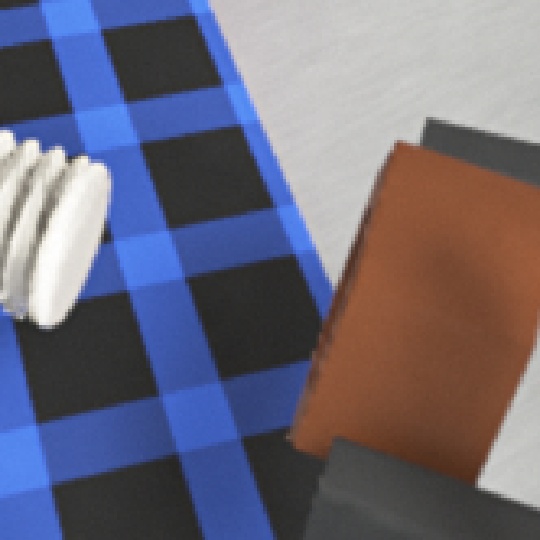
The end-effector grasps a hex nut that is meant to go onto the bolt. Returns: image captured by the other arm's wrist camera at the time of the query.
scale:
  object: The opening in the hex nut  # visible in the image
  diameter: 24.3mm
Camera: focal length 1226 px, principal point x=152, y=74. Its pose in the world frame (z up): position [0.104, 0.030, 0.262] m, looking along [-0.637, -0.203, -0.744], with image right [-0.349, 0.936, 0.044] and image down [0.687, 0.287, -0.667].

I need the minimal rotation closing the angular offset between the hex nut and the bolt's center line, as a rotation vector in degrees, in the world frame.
[3, 0, 0]
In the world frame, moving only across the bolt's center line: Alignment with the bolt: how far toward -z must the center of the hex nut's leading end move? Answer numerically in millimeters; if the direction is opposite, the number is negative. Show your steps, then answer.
Move toward the bottom of the picture ≈ 4.8 mm, along [0.84, 0.00, -0.54]
Move further from the camera ≈ 3.7 mm, along [-0.54, 0.00, -0.84]
z: 4.8 × -0.54 + 3.7 × -0.84 = -5.7 mm
Answer: 5.7
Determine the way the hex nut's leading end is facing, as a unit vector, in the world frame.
[0.00, -1.00, 0.06]
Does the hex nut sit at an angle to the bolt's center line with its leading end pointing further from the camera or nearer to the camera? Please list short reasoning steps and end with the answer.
If it were straight, the hex nut would be seen about 90° from end-on
It's seen about 92° from end-on
Its rear end leans 92 - 90 = 2° further from the camera, so its leading end points nearer to the camera
Answer: nearer
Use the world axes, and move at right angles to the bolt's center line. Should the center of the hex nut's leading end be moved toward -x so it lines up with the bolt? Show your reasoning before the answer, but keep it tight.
Move toward the bottom of the picture ≈ 4.8 mm, along [0.84, 0.00, -0.54]
Move further from the camera ≈ 3.7 mm, along [-0.54, 0.00, -0.84]
x: 4.8 × 0.84 + 3.7 × -0.54 = 2.0 mm
Answer: no
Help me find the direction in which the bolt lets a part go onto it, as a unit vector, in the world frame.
[0.00, -1.00, 0.00]
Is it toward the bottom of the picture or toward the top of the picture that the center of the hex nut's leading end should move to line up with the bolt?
down
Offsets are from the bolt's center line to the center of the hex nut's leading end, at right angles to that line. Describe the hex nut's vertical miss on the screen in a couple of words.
Too far up
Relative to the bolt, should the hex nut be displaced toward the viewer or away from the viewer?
Away from the viewer
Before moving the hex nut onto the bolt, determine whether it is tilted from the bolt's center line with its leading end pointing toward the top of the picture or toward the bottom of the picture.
up
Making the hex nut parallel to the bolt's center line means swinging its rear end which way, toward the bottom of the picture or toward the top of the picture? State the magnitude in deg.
2° up
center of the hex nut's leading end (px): x=339, y=295
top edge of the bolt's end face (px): x=106, y=170
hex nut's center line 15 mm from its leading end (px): x=453, y=337
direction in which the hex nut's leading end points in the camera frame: [-0.93, -0.33, 0.16]
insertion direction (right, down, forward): [-0.94, -0.29, 0.20]
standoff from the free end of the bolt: 34.9 mm
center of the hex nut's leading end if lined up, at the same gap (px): x=328, y=331
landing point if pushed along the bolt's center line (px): x=86, y=210
